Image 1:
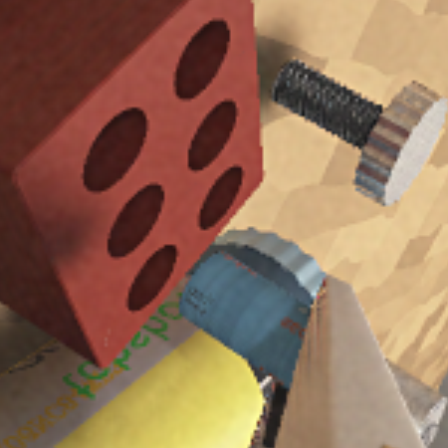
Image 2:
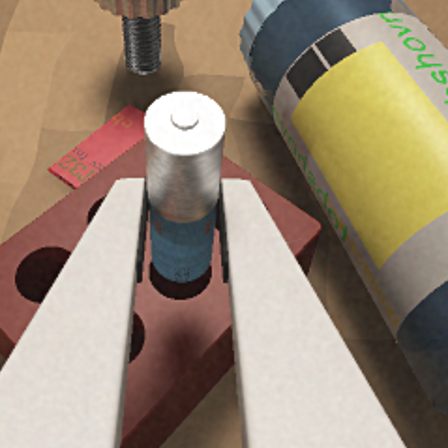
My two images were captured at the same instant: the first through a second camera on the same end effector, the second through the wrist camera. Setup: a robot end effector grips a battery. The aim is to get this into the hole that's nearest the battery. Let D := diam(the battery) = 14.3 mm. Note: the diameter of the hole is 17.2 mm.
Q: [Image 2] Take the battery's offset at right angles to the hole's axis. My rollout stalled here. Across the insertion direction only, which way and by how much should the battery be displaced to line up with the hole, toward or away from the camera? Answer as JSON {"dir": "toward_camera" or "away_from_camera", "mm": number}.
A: {"dir": "away_from_camera", "mm": 8.1}
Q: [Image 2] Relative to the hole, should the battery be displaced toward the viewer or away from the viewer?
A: Away from the viewer
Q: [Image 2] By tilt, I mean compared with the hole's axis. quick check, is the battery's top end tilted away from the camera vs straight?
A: no
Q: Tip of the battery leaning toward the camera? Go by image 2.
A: No
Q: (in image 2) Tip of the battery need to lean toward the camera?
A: Yes
